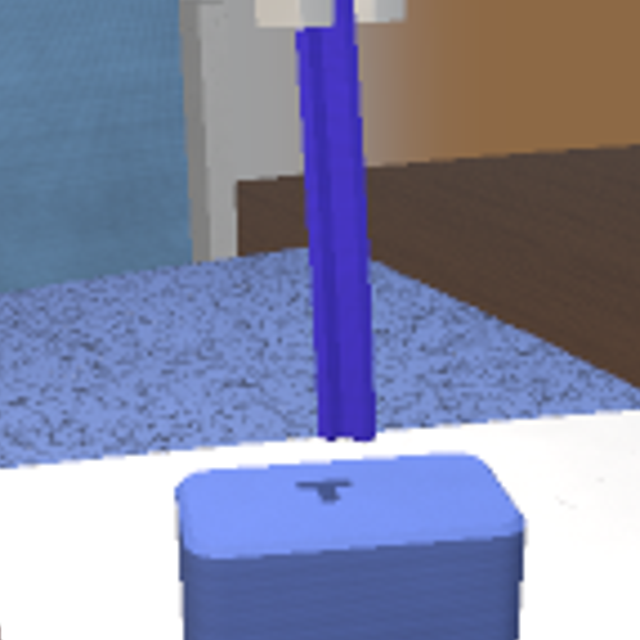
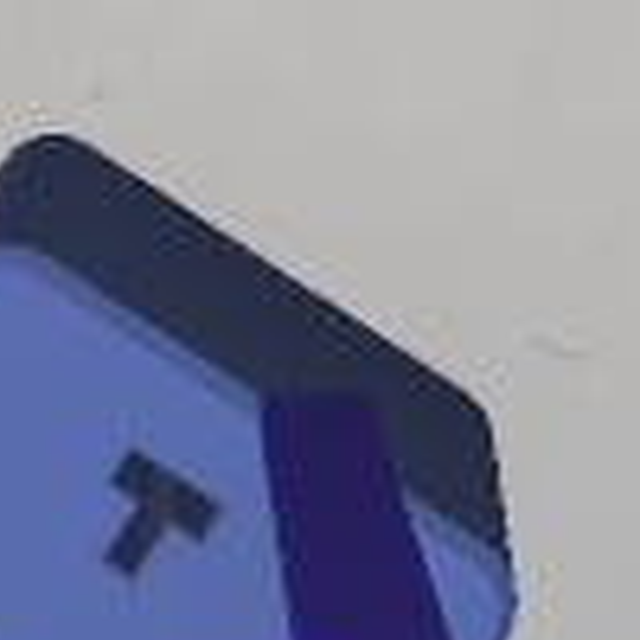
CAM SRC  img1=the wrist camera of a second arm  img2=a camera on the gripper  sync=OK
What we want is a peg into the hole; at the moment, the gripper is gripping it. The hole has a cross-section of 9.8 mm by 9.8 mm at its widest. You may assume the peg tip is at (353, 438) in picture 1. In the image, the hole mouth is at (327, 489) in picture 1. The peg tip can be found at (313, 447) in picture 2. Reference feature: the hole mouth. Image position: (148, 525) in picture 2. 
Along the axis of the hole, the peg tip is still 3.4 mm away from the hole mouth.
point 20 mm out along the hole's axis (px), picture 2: (128, 630)

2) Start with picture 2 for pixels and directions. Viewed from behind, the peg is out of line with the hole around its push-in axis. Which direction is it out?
Counterclockwise

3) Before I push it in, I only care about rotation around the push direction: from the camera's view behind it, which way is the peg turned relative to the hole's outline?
Counterclockwise
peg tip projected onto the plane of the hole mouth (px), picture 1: (353, 455)
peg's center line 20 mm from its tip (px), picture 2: (328, 513)
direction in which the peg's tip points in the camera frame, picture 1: [0.08, 0.95, 0.31]

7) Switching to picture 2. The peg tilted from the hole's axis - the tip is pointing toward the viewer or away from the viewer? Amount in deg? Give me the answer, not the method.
8° away

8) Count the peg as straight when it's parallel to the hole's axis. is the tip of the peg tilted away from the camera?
yes
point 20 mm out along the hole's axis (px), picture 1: (326, 384)

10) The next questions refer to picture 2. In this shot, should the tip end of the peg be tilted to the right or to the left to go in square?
It should be tilted to the right.

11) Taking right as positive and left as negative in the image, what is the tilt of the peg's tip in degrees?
-3°

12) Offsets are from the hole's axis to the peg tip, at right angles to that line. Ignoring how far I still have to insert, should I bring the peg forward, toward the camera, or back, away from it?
I should bring it back.

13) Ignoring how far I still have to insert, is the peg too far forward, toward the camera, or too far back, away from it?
It's too far forward.
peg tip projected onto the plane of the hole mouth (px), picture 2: (313, 432)
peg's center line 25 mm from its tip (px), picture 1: (348, 308)

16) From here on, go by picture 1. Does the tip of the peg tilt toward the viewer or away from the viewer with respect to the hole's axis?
toward
